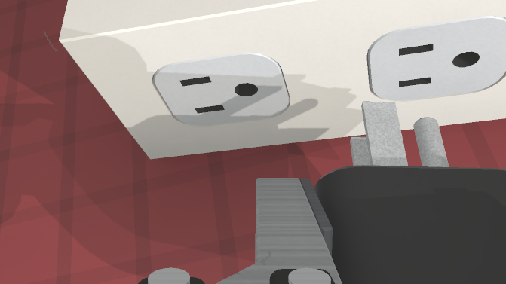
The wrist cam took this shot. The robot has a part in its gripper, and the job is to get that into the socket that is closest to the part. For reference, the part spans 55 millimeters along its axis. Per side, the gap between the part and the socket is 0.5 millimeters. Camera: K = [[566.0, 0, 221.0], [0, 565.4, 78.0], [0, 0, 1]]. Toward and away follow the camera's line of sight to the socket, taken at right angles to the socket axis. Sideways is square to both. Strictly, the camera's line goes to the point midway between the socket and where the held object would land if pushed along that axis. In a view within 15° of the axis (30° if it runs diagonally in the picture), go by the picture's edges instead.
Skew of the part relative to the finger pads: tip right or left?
right
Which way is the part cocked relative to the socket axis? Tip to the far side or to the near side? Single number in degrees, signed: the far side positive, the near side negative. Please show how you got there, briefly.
If it were straight, the part would be seen about 60° from end-on
It's seen about 57° from end-on
Its back end leans 60 - 57 = 3° to the near side, so its tip points to the far side
Final answer: 3
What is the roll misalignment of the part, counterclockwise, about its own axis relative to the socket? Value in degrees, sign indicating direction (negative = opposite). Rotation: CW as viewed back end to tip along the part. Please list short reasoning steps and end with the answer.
Across its tip, its midline runs from (356, 120) to (436, 122)
Matched to the socket, that would run from (355, 126) to (438, 116)
So it's rolled about 15° clockwise
Final answer: -15
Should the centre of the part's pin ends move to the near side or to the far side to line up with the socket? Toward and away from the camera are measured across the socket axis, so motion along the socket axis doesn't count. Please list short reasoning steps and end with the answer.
Tip at (396, 121), socket at (438, 63)
Gap along the axis ≈ 17.7 mm
Pushed straight in, it lands at (382, 54)
Its miss has a component of 21.3 px to the near side
Scale that way ≈ 2.59 px/mm
Offset = 21.3 / 2.59 = 8.2 mm
Final answer: far side
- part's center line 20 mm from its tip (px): (414, 211)
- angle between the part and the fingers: 43°
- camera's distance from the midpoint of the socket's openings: 13.8 cm
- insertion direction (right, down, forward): [0.01, -0.81, 0.58]
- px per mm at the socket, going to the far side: 2.5
